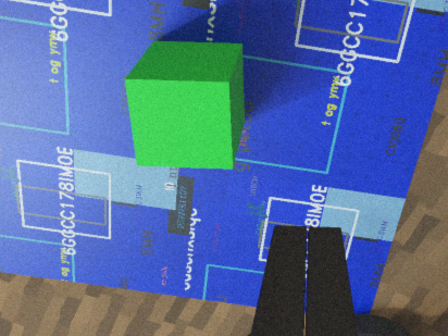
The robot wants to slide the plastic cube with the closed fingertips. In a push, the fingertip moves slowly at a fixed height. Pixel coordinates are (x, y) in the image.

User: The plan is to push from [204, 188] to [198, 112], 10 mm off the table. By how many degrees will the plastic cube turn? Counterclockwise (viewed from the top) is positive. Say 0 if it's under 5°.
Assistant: 0
